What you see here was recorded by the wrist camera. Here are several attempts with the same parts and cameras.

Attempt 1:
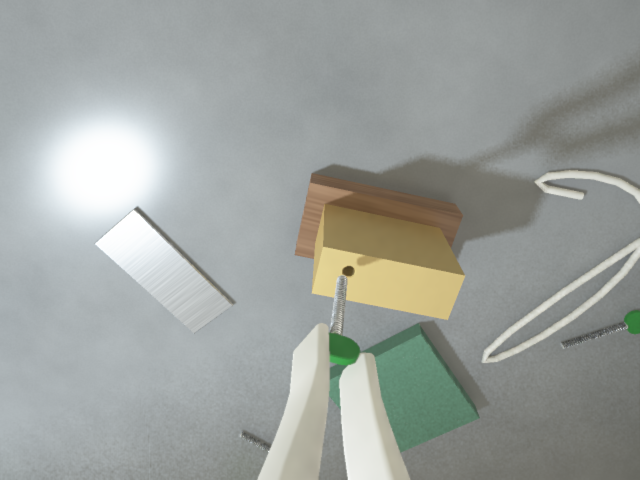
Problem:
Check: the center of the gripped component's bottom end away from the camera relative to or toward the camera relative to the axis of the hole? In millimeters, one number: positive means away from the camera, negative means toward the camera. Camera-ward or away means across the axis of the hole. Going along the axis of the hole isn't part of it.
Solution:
-2
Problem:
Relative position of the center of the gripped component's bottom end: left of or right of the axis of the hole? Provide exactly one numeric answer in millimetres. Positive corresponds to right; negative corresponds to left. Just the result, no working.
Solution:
-3
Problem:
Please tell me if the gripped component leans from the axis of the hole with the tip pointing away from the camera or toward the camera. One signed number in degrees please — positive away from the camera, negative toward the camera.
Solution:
0.8
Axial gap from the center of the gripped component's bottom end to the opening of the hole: 9 mm

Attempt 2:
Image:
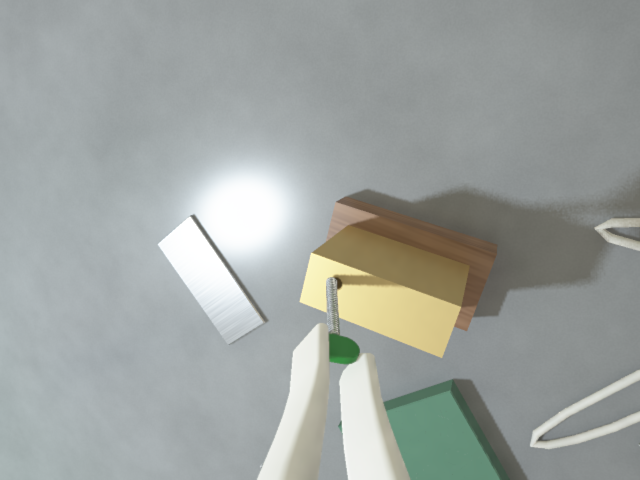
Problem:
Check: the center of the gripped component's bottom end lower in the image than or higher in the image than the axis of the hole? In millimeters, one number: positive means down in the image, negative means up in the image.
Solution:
-1
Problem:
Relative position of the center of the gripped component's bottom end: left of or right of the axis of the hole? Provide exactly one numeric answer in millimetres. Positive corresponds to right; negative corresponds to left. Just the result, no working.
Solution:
-1
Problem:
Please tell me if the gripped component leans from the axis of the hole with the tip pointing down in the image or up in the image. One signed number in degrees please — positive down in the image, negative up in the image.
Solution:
-7.7
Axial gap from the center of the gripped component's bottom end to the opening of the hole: 1 mm

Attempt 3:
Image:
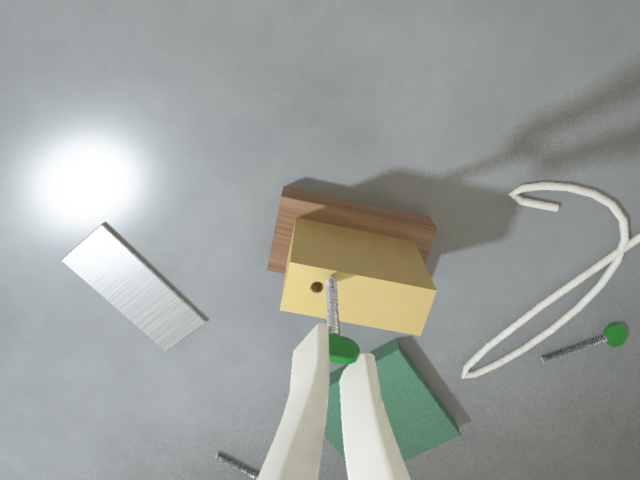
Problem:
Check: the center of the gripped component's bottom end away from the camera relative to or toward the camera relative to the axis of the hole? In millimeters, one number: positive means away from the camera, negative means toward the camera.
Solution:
-4
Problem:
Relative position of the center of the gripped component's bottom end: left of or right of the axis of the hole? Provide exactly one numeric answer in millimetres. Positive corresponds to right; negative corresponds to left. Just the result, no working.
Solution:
5
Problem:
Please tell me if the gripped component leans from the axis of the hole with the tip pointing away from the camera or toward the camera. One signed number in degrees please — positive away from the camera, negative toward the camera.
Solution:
0.0
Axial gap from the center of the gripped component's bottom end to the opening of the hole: 2 mm

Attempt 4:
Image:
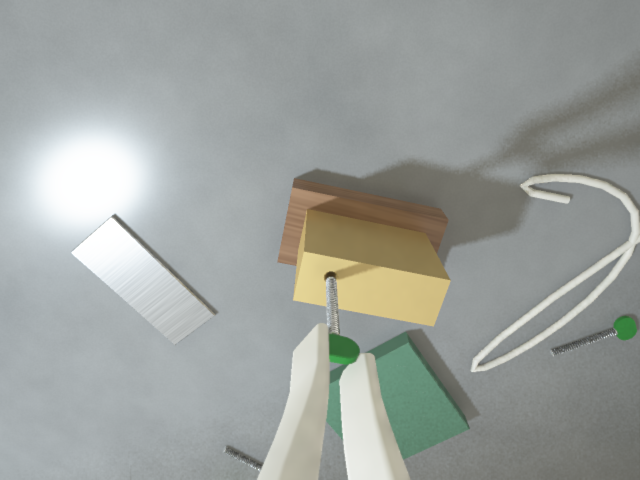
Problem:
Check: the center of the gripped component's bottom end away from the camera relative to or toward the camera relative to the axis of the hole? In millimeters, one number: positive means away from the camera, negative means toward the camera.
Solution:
0
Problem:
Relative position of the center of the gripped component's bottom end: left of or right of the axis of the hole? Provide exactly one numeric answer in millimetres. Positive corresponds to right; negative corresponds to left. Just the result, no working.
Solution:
0
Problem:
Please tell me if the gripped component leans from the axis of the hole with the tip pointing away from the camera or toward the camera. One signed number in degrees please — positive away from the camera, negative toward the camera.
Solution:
0.0
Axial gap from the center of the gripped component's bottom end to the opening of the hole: 3 mm

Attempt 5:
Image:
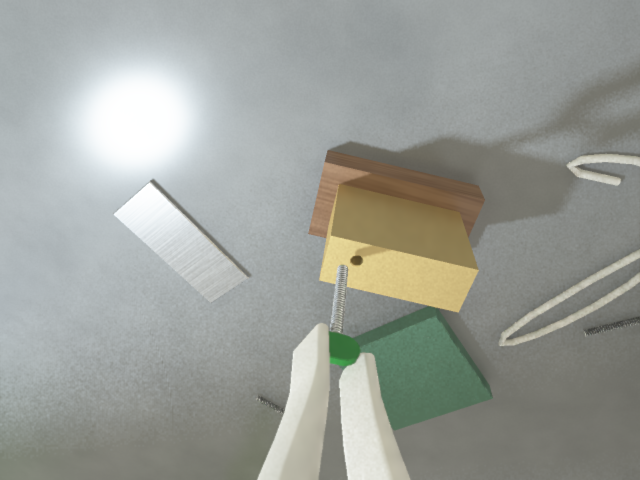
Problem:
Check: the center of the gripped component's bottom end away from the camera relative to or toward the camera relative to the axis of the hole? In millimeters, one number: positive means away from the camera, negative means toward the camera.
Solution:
-1
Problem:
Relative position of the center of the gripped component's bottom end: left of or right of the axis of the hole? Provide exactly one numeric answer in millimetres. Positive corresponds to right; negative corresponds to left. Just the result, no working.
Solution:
-5
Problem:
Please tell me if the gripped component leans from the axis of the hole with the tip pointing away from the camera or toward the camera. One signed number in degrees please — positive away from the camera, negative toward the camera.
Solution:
0.0
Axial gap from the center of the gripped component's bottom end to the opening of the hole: 7 mm

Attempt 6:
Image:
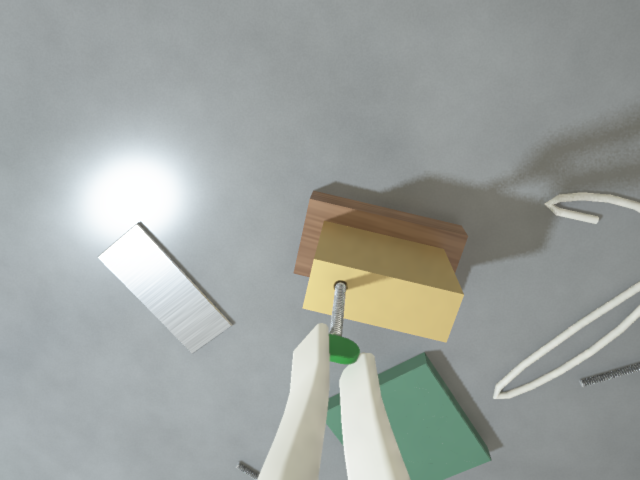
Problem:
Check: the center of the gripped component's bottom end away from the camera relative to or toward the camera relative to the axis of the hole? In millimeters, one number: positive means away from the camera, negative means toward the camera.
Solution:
0
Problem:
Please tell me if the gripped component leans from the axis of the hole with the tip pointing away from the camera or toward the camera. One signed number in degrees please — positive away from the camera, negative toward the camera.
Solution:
0.0
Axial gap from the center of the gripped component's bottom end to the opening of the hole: 0 mm

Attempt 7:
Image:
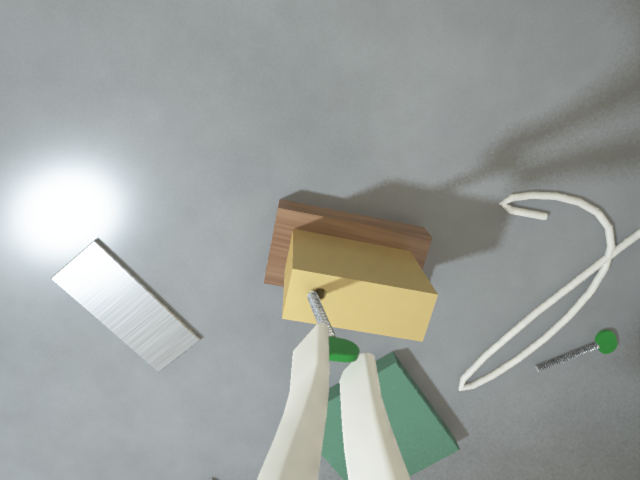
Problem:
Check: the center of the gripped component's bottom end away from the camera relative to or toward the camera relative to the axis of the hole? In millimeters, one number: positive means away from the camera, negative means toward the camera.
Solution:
0
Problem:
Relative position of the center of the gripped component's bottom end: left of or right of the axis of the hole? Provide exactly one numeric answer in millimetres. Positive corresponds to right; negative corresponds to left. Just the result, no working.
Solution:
-3
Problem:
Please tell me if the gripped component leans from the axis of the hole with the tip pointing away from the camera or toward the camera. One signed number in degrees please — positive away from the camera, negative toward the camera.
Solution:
3.4
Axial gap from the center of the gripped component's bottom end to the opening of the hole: 1 mm

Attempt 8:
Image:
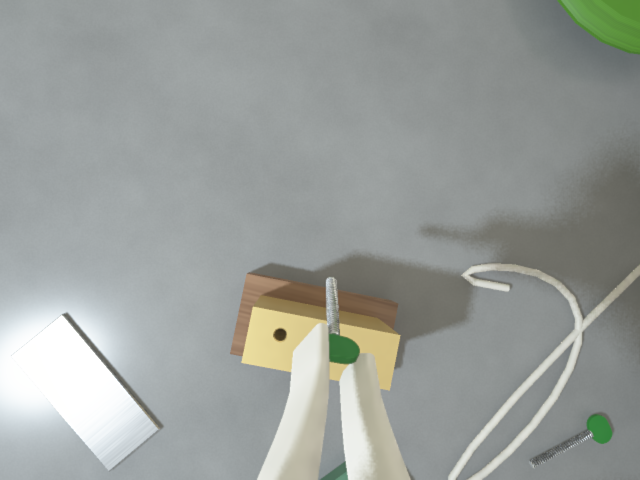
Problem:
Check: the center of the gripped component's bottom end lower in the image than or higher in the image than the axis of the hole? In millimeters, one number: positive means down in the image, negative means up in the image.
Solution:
-20
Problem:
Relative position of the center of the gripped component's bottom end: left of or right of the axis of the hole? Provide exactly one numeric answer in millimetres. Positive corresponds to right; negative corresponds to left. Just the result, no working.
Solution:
18
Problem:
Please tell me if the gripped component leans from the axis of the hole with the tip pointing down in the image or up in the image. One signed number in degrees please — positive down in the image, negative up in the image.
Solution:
-24.9
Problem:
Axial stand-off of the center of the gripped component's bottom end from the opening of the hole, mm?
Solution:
Hard to tell from nearly end-on: roughly 0 to 13 mm. A look from the side would settle it.
